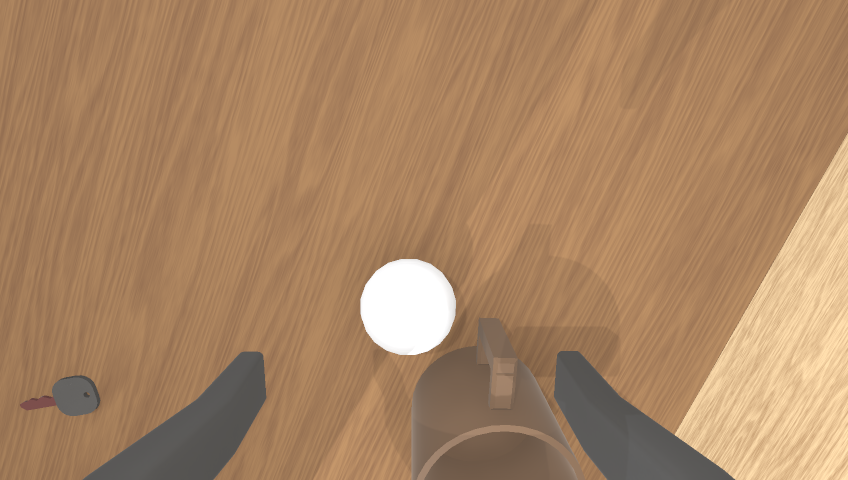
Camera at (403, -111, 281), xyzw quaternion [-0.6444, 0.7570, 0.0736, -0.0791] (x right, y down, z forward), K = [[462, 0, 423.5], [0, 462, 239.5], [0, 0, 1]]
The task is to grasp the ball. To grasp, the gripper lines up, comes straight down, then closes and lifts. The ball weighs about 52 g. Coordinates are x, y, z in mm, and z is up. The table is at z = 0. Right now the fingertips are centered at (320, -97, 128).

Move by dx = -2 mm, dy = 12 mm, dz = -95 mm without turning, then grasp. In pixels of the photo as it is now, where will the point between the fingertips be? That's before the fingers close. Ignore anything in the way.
(391, 298)

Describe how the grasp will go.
It's held firmly, and lifts cleanly.
